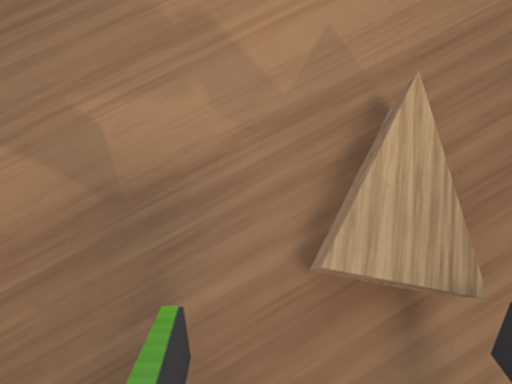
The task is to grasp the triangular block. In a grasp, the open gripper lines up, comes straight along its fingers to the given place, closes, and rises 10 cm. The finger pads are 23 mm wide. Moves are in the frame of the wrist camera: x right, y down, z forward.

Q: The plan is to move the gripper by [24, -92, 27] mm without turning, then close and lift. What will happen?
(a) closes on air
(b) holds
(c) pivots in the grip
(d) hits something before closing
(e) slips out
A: a
